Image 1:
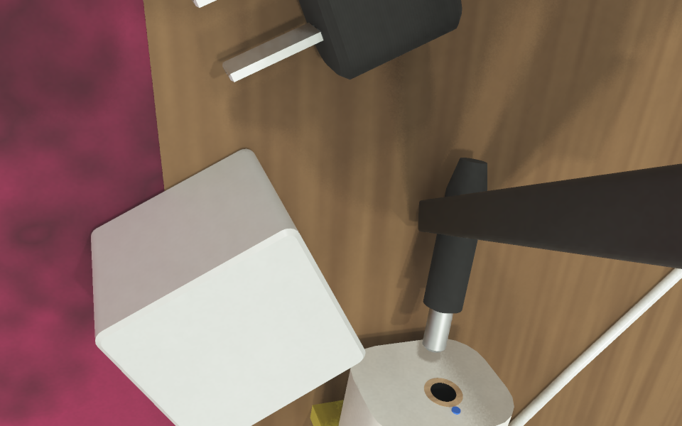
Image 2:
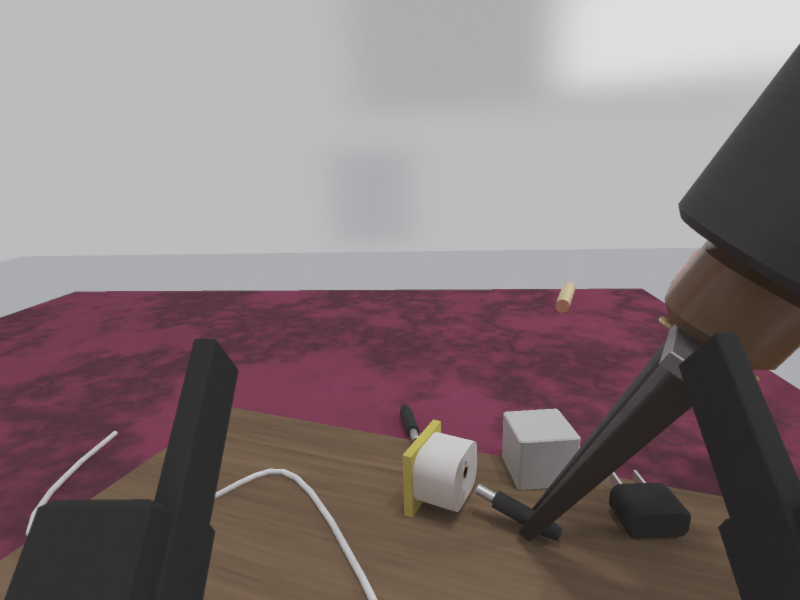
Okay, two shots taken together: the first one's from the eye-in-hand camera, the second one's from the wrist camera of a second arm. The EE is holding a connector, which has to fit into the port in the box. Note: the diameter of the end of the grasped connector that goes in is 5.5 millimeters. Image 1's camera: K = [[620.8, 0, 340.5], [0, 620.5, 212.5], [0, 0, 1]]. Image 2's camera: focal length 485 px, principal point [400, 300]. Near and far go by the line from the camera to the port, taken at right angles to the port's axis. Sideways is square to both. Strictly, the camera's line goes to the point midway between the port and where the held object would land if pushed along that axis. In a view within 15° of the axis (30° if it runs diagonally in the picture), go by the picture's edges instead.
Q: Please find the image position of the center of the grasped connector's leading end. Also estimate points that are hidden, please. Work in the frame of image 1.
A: [433, 348]
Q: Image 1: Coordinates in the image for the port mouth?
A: [443, 392]
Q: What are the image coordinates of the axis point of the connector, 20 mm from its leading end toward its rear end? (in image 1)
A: [450, 268]
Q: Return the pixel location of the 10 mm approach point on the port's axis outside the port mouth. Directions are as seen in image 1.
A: [453, 358]
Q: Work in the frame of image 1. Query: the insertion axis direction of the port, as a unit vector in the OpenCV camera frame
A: [-0.15, 0.87, 0.47]
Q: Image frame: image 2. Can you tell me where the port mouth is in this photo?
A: [465, 472]
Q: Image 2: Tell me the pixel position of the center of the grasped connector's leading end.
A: [476, 488]
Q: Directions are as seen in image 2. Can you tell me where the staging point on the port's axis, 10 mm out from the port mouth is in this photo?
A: [483, 477]
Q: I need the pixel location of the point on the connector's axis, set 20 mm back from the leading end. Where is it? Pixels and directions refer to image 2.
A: [512, 508]
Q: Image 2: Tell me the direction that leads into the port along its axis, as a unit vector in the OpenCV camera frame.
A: [-0.89, -0.10, 0.45]
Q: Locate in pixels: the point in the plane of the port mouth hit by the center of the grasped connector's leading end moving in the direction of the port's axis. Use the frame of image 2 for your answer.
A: [465, 485]
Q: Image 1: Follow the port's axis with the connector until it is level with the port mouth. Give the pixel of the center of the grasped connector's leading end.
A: [427, 368]
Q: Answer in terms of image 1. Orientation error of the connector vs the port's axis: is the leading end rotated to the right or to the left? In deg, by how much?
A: right, 4 deg
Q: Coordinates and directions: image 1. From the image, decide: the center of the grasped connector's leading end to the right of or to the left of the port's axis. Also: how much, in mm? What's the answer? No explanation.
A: left, 4.9 mm
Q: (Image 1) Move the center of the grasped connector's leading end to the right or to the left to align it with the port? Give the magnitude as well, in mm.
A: right, 4.9 mm
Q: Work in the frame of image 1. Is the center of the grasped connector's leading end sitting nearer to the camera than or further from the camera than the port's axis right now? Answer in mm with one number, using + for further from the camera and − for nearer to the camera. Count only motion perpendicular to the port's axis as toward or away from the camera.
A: 6.0
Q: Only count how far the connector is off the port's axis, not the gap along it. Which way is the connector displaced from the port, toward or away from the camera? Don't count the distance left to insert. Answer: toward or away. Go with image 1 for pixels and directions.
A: away
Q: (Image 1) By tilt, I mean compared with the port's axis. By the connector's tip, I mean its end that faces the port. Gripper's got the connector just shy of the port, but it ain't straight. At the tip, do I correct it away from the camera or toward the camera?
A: Away
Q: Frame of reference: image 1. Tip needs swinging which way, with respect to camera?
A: Away from the camera.
